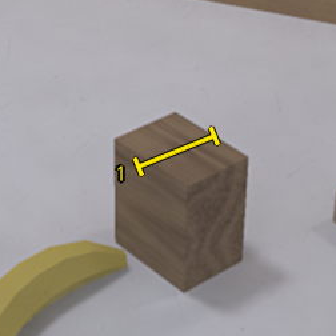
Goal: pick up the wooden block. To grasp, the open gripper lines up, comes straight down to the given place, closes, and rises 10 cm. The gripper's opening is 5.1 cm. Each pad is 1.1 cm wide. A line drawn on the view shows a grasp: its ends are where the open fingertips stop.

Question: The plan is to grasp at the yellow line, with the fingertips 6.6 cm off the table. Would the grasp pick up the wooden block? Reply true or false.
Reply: true
